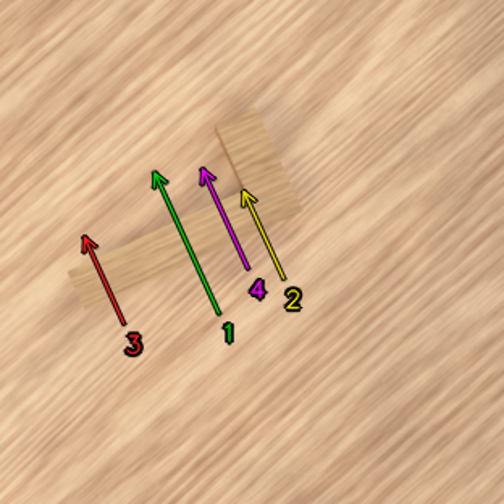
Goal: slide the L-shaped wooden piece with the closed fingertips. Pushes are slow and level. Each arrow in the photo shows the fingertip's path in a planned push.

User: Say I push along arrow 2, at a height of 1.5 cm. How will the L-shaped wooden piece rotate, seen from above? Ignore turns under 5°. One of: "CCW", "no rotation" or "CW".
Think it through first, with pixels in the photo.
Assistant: The push goes from (283, 278) to (243, 191).
In the photo, it goes mostly up.
The center of mass is at (200, 219).
The push's line passes right of the center of mass.
Pushing up, right of the center of mass, turns it counterclockwise.
Answer: CCW
